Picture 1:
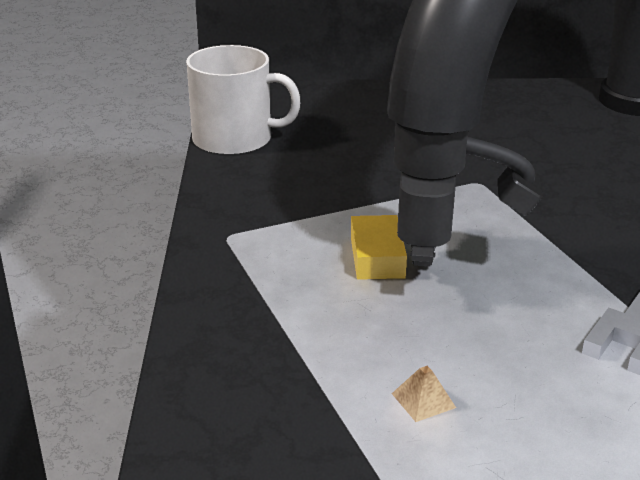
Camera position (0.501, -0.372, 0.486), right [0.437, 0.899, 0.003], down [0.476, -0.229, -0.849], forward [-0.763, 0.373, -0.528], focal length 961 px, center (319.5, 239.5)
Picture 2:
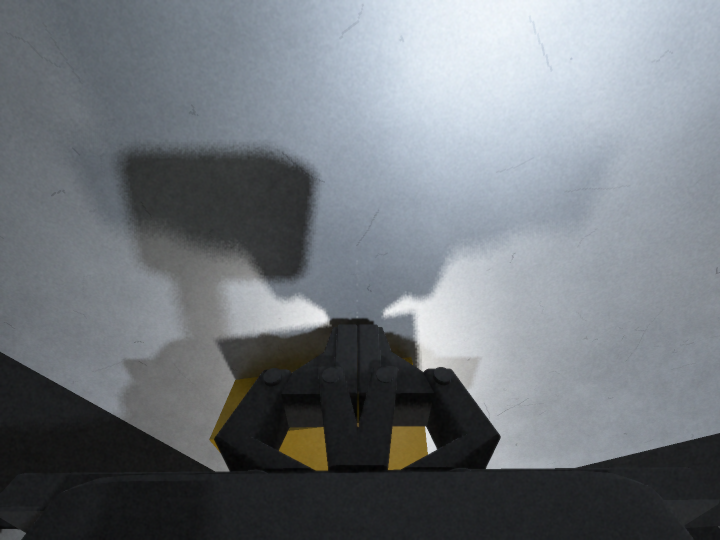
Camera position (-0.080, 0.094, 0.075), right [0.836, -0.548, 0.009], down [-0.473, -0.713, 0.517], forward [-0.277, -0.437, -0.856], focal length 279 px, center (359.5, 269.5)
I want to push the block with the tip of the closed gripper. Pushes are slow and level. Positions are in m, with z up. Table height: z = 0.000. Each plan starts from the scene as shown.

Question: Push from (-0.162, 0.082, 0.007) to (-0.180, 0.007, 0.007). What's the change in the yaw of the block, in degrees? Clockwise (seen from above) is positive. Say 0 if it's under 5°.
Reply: -46

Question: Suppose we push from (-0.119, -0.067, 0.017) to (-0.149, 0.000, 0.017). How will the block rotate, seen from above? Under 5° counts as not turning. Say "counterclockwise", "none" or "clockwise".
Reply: counterclockwise

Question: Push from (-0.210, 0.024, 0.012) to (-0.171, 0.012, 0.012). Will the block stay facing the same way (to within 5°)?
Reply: Yes.
